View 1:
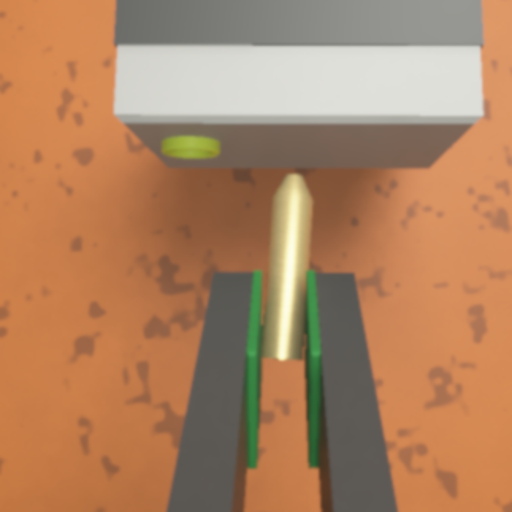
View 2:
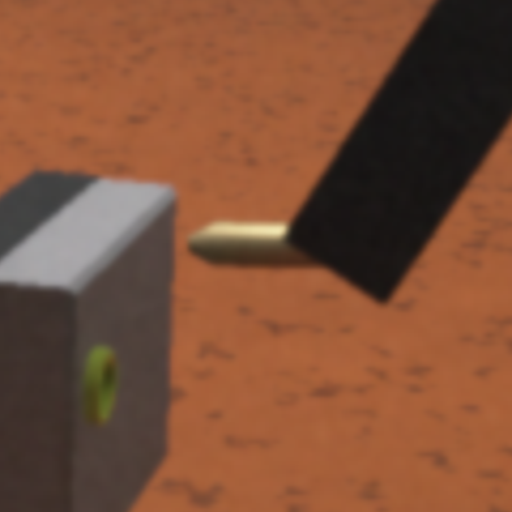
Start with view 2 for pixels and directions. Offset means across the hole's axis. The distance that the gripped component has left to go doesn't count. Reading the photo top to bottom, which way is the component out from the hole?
Toward the top
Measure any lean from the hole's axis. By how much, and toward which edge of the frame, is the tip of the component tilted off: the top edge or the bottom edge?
4° toward the bottom edge
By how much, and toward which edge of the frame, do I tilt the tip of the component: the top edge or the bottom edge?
4° toward the top edge
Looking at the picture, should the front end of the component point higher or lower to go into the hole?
higher
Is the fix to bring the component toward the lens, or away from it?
Toward the lens, 15.9 mm.
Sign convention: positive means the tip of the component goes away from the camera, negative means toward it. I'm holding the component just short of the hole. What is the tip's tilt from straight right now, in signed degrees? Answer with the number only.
5
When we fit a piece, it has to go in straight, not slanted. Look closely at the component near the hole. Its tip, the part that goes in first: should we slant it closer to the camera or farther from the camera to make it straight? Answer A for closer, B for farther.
A
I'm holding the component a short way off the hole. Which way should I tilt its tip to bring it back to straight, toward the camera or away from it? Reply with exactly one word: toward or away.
toward
